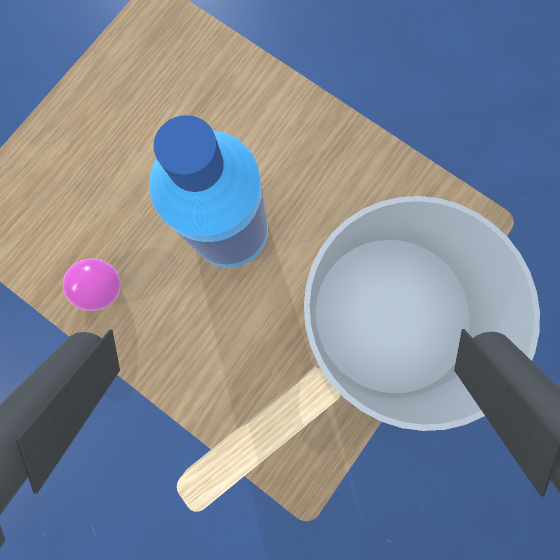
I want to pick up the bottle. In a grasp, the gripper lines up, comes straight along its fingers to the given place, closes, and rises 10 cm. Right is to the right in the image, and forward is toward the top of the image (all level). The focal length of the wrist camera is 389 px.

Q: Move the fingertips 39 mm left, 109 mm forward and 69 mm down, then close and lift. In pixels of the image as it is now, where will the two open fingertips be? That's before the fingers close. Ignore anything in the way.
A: (112, 116) and (298, 115)

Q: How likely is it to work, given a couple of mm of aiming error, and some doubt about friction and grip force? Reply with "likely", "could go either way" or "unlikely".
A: could go either way

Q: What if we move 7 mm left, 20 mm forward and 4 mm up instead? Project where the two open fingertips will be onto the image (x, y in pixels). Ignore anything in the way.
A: (87, 274) and (430, 272)

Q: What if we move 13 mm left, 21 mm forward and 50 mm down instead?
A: (141, 292) and (365, 292)

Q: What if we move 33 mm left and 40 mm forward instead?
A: (10, 207) and (330, 205)
